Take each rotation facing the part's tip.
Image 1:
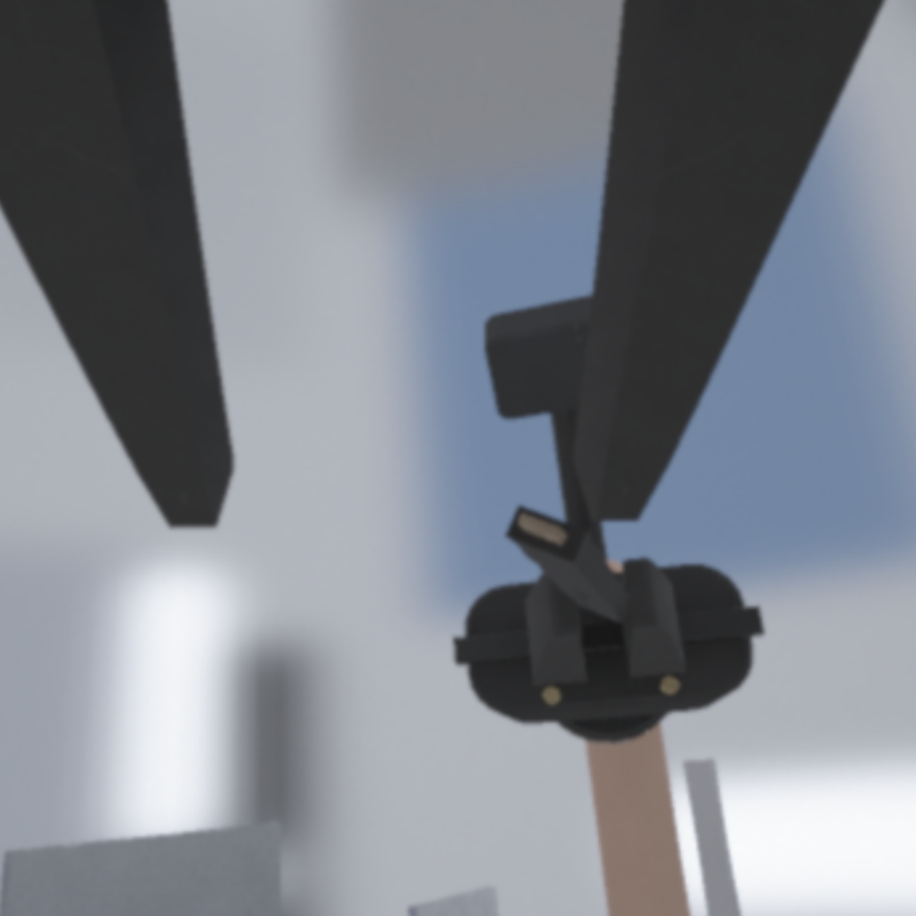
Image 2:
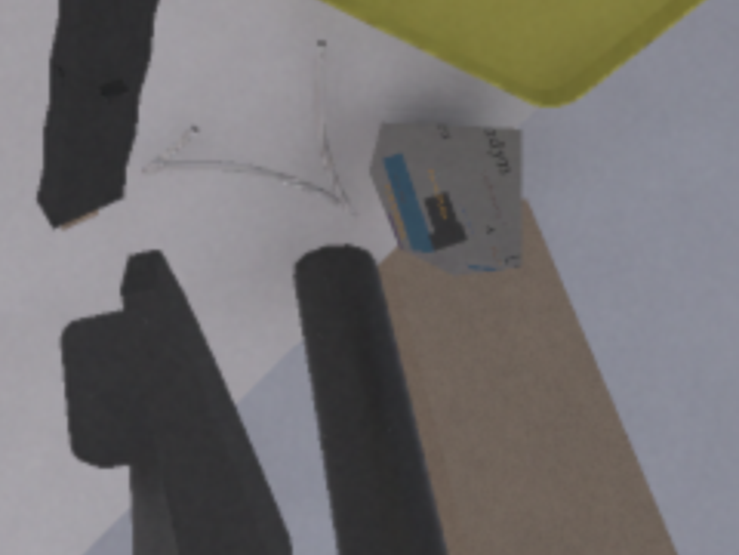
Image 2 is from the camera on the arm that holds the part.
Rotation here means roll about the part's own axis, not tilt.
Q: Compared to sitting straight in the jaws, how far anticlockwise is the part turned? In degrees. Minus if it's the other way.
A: -30
